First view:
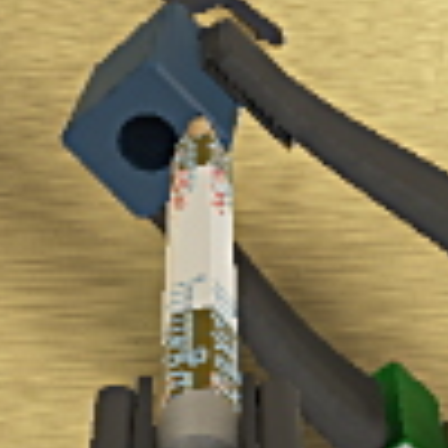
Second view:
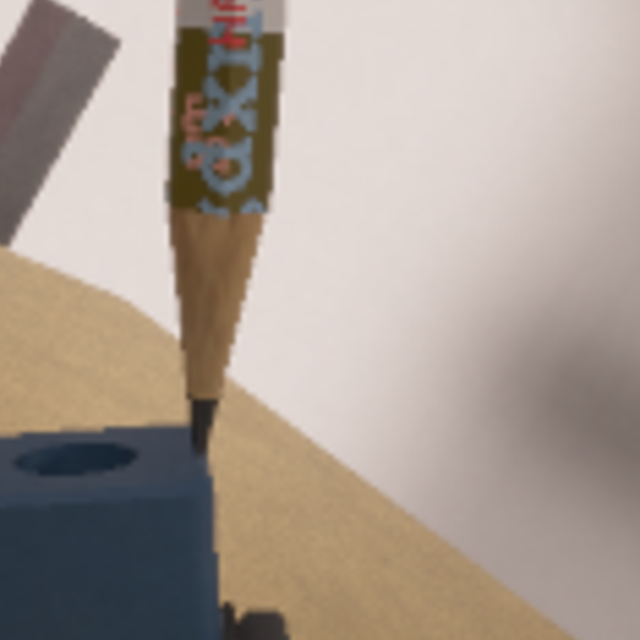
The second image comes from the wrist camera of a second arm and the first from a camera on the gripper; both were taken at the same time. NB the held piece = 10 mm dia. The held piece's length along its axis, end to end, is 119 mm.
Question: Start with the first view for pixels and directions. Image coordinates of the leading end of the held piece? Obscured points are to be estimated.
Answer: (200, 115)

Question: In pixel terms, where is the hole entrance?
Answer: (148, 143)

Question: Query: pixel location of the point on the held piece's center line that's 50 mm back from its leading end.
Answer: (199, 227)

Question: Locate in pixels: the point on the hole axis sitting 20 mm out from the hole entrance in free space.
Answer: (131, 189)

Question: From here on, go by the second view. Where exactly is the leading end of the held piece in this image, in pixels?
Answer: (199, 454)

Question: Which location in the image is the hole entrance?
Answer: (76, 458)

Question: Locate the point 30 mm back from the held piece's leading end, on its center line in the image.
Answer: (223, 106)

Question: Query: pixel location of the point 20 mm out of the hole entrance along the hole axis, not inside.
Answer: (59, 234)

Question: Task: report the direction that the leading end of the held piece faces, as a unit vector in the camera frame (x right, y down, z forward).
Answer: [-0.05, 0.92, 0.39]

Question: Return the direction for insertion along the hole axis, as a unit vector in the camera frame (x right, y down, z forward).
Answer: [0.06, 0.93, 0.36]

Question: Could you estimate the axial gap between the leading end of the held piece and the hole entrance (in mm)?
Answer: 0.2 mm

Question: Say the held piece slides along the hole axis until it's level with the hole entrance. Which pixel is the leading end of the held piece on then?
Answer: (199, 457)

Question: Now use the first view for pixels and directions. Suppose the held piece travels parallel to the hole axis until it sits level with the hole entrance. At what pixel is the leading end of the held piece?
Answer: (200, 114)

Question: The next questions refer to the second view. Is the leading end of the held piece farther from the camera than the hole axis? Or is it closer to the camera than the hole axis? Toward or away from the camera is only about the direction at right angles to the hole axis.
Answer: closer

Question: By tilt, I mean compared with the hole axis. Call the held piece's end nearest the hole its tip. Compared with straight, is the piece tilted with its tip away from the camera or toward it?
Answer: It's tilted with its tip away from the camera.

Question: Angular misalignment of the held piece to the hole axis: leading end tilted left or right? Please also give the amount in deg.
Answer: left, 6 degrees
